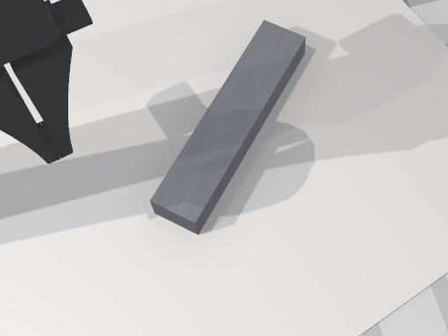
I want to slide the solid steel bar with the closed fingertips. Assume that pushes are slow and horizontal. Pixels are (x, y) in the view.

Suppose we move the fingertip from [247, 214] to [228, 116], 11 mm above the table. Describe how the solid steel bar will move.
It slides, and turns clockwise by about 20° (seen from above).
